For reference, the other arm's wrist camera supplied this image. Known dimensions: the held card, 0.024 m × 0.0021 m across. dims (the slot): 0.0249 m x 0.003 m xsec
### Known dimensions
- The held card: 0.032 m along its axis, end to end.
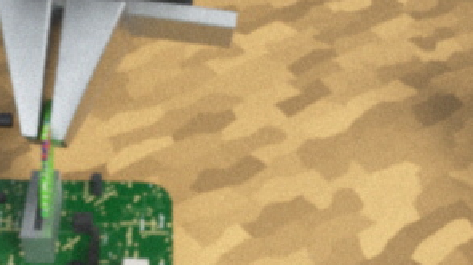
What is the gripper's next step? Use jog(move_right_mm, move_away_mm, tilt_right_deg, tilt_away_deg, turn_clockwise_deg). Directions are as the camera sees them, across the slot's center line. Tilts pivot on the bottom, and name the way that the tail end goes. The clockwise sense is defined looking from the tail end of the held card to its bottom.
jog(-2.7, -1.7, -6, -6, 1)

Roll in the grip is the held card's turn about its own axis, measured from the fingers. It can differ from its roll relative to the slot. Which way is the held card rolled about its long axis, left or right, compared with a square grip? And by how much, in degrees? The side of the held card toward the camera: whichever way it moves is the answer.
Right, 7.4°
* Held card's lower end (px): [47, 194]
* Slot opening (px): [40, 202]
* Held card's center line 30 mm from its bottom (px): [47, 123]
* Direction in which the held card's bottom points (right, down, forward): [-0.07, 0.77, 0.63]
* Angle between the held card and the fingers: 46.4°
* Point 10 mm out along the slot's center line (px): [38, 182]
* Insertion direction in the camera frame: [0.01, 0.69, 0.72]
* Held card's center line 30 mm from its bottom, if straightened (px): [39, 130]
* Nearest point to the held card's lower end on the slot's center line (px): [40, 199]
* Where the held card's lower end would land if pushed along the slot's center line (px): [47, 197]
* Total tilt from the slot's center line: 8.2°
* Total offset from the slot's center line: 3.2 mm
